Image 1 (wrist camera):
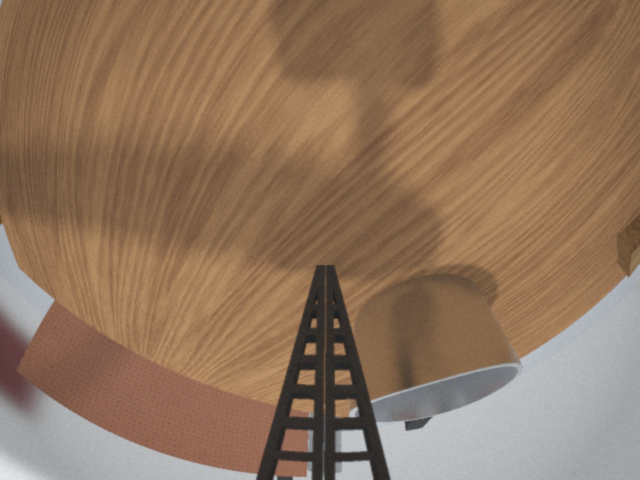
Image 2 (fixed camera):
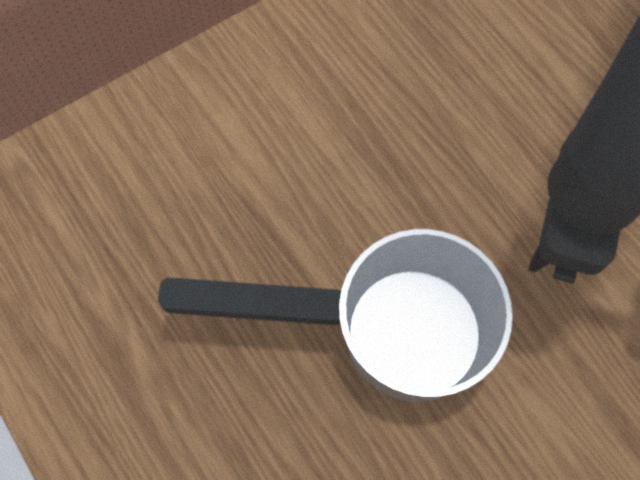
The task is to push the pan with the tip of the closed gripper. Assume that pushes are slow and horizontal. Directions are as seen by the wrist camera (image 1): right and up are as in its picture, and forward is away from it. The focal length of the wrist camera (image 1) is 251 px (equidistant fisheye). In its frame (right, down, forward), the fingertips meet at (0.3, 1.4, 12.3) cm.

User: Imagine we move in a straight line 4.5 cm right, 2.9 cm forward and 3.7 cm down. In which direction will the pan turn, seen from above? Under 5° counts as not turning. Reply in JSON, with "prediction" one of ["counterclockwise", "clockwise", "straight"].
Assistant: {"prediction": "straight"}

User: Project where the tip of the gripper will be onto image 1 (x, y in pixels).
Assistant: (394, 319)

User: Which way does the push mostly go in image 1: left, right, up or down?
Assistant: right

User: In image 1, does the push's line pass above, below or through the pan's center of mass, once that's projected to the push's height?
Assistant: Through it
